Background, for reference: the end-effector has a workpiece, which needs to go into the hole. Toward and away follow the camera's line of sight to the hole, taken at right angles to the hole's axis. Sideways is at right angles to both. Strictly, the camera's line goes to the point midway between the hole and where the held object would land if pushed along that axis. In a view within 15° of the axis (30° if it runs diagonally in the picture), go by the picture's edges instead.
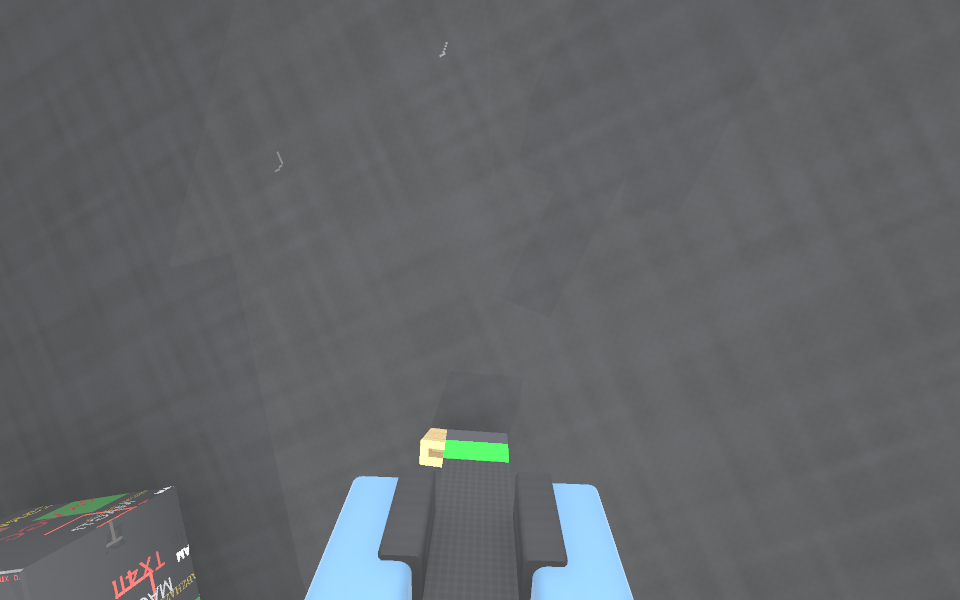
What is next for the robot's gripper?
Tilt the workpiece's rear end 14 deg to the left and 11 deg nearer to the camera, pivoting on its tip. Twist it 2 deg anticlockwise, as seen from its rear end. Move the workpiece 2 mm to the left and 11 mm further from the camera. Then guide it straight in.
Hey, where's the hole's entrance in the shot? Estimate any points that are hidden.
[457, 456]
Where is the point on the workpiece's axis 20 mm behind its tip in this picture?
[474, 496]
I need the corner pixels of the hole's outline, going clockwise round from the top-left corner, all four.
[428, 448], [487, 455], [487, 464], [427, 457]
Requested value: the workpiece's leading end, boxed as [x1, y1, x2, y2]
[447, 429, 507, 436]
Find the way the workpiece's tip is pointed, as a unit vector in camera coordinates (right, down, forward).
[0.01, -0.31, 0.95]
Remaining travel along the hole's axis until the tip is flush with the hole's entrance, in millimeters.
7 mm
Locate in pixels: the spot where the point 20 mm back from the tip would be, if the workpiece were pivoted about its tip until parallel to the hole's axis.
[459, 469]
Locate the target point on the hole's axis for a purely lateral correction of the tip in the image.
[451, 468]
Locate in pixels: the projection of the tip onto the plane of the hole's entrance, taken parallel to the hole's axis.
[481, 422]
